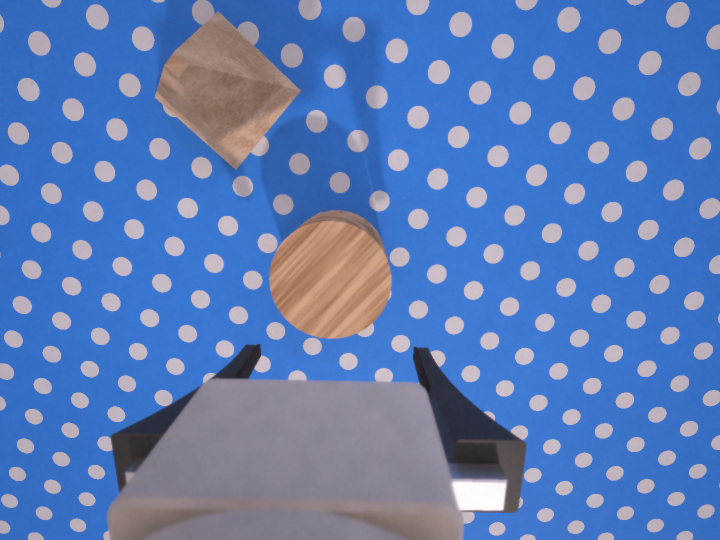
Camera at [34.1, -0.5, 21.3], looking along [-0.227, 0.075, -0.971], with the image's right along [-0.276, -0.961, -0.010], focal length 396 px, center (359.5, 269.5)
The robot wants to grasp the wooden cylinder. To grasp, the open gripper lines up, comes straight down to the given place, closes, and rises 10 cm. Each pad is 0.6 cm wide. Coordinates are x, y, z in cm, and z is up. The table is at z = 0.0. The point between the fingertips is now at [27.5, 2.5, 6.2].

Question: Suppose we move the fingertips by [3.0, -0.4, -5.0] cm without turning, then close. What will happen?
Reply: It's held firmly, and lifts cleanly.

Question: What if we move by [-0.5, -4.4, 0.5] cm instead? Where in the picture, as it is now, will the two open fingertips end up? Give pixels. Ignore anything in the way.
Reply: [365, 340] and [525, 342]

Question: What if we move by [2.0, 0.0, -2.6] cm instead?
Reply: [260, 288] and [396, 290]

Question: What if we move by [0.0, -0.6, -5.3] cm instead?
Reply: [296, 304] and [412, 306]

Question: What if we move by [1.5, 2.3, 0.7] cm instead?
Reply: [188, 337] and [348, 340]

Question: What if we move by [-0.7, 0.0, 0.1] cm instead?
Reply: [266, 366] and [417, 368]

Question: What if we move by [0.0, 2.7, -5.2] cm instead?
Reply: [237, 321] and [352, 323]
